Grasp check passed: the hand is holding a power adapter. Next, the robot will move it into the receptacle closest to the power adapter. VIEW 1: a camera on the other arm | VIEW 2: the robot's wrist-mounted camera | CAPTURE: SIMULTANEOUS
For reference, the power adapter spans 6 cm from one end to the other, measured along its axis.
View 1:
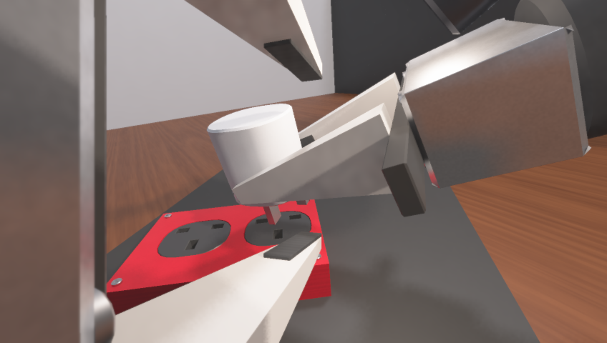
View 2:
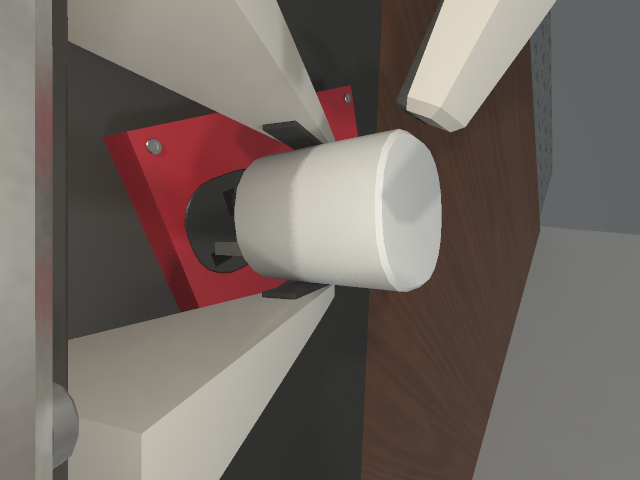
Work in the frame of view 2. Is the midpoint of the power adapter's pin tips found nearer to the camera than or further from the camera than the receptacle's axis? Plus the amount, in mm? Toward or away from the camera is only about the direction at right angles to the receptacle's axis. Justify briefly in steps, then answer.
View 2: tip at [248, 220], receptacle at [238, 220]
View 1: tip at [281, 212], receptacle at [278, 226]
Let g be the gap along the axis, d the offset away from view 2's camera, and s the offset downward in view 2
s ≈ -0.8 mm
In view 2 it looks 3.1 mm out along the axis: 0.58 g + 0.82 d = 3.1
In view 1 it looks 7.9 mm out along the axis: 0.84 g + 0.32 d + 0.44 s = 7.9
Solving: g = 11.5 mm, d = -4.3 mm
So: nearer, 4.3 mm
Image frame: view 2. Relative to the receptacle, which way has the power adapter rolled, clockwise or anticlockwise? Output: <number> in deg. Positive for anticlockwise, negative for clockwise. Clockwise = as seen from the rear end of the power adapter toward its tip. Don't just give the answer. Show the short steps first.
Across its tip, its midline runs from [248, 253] to [248, 187]
Matched to the receptacle, that would run from [258, 249] to [237, 188]
So it's rolled about 25° clockwise
So: -25
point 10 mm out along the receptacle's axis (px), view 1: [275, 212]
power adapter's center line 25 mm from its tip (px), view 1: [269, 176]
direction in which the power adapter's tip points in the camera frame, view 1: [0.21, 0.87, 0.45]
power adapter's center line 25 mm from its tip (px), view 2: [304, 217]
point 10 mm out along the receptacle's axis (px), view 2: [255, 223]
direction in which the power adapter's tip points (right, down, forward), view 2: [-0.81, -0.01, 0.58]
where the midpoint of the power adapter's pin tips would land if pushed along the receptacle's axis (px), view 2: [229, 217]
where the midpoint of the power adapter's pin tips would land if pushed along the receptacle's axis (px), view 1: [283, 228]
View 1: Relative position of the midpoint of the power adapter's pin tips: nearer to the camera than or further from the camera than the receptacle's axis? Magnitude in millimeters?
nearer, 3.1 mm
